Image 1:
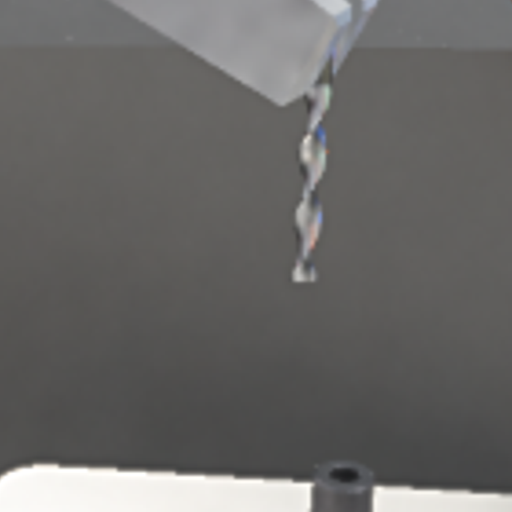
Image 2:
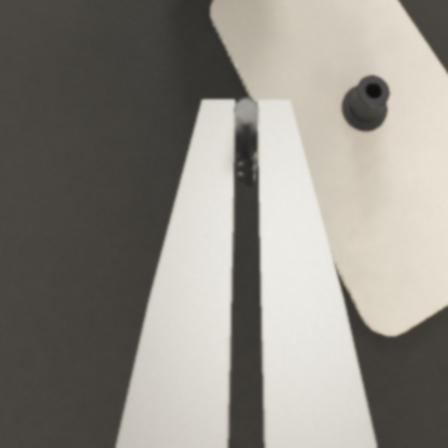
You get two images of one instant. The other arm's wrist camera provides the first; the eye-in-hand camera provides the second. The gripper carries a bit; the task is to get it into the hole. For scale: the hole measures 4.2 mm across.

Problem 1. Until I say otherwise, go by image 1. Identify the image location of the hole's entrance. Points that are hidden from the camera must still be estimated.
(344, 474)
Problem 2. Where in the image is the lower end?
(302, 279)
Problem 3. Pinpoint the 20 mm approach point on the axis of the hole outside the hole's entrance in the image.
(356, 339)
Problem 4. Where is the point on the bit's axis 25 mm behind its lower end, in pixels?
(315, 115)
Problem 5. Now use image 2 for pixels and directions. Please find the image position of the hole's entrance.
(373, 90)
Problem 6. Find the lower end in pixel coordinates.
(246, 179)
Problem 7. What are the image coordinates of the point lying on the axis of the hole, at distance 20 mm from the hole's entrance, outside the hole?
(388, 63)
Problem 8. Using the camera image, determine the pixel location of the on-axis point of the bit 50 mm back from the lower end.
(246, 116)
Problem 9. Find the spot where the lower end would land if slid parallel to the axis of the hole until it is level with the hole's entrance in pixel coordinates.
(246, 187)
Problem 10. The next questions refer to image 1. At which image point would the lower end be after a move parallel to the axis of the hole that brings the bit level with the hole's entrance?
(297, 340)
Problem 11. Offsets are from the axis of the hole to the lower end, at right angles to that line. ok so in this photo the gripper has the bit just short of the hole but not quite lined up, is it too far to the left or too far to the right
too far to the left
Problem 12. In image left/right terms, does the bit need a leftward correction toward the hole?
No
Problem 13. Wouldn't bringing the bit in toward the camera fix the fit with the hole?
Yes
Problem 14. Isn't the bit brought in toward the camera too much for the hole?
No
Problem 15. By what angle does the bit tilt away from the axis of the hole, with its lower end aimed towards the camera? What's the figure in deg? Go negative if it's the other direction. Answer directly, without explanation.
0
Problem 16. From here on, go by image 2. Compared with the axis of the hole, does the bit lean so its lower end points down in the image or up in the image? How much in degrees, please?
0°
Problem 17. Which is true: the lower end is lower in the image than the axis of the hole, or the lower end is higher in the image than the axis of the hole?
lower
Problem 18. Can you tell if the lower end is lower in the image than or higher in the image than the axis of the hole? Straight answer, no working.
lower
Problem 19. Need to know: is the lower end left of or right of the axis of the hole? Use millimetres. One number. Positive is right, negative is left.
-32.0
